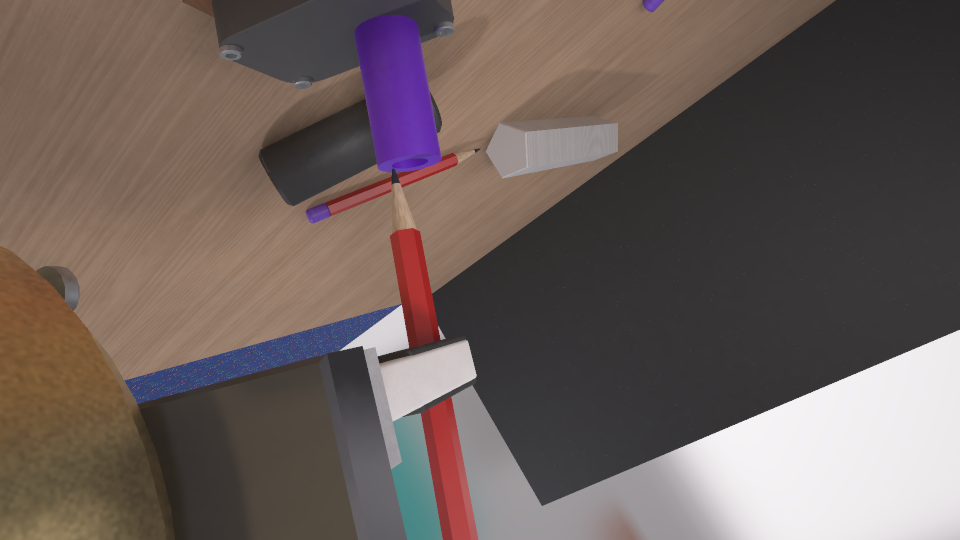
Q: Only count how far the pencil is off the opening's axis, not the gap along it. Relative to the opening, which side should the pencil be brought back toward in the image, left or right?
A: Right

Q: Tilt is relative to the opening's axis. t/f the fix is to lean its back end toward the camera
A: false

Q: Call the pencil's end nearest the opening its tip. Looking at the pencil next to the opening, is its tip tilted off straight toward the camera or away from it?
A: Its tip is tilted off away from the camera.

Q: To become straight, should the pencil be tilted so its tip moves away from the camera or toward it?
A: It should be tilted so its tip moves toward the camera.
